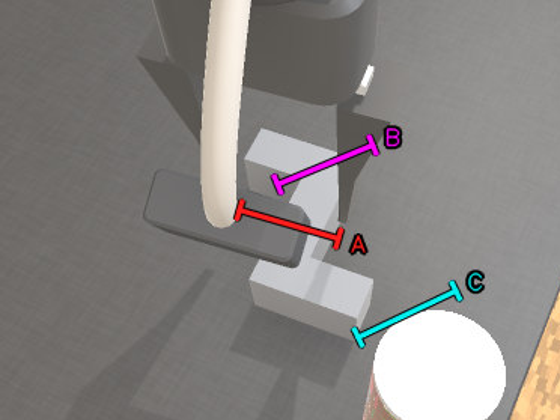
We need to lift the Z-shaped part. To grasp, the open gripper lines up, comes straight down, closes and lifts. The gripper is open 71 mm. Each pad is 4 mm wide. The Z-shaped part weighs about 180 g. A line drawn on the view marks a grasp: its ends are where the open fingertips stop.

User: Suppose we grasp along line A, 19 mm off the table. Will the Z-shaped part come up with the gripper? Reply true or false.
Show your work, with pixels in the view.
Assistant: Open fingertips: (239, 210) and (338, 238)
Way in: clear.
The fingers overlap it by 15 mm from their tips.
Width at the pads: 28 mm
Once gripped, the pads press on it head-on.
Weight: about 180 g
Center of mass: (306, 231), 2 mm horizontally from the middle of where it's gripped
The pads can hold that.
Answer: true
